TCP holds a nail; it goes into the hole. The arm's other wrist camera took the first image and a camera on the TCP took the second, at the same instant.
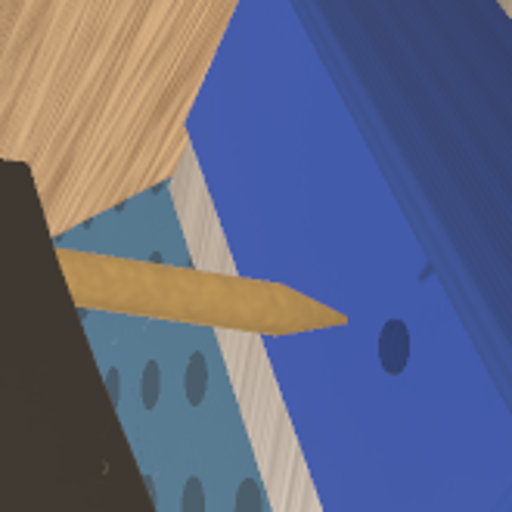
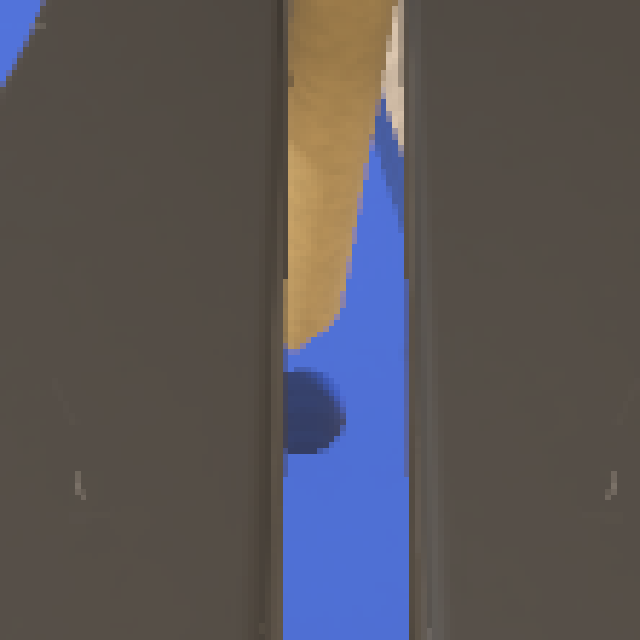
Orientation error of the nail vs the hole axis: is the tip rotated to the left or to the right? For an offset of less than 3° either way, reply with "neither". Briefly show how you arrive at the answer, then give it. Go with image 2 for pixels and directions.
Tip at (293, 345)
30 mm back along its center line: (339, 32)
If it were straight, that would be at (280, 16)
The difference has a component of 58.2 px to the right
At about 26.45 px/mm, that's 58.2 / 26.45 = 2.2 mm
Its rear end leans asin(2.2 / 30) = 4° that way, so its tip points to the left
Answer: left

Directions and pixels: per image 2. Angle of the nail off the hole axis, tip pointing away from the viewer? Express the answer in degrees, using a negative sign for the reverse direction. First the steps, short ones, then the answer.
Tip at (293, 345)
30 mm back along its center line: (339, 32)
If it were straight, that would be at (280, 16)
The difference has a component of 18.0 px toward the viewer
At about 23.38 px/mm, that's 18.0 / 23.38 = 0.8 mm
Its rear end leans asin(0.8 / 30) = 2° that way, so its tip points away from the viewer
Answer: 2

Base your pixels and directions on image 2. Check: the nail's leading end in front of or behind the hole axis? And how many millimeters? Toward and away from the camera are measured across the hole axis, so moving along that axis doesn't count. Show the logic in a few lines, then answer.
Image 2: tip at (293, 345), hole at (303, 411)
Image 1: tip at (345, 320), hole at (393, 346)
Let g be the gap along the axis, d the offset away from image 2's camera, and s the offset to the right in image 2
s ≈ -0.4 mm
In image 2 it looks 3.0 mm out along the axis: 0.37 g + 0.93 d = 3.0
In image 1 it looks 3.4 mm out along the axis: 0.85 g + 0.28 d - 0.44 s = 3.4
Solving: g = 3.1 mm, d = 2.0 mm
Answer: behind, 2.0 mm

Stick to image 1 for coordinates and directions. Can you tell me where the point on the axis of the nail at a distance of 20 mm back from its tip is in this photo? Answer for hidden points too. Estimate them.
(98, 282)

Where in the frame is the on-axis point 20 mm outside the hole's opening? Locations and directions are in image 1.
(137, 313)

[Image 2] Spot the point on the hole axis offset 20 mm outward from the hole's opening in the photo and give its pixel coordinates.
(297, 222)

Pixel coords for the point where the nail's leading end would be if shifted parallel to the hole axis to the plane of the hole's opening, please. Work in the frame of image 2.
(294, 372)

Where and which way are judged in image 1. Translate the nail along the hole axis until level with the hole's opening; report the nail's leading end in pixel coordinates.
(385, 325)
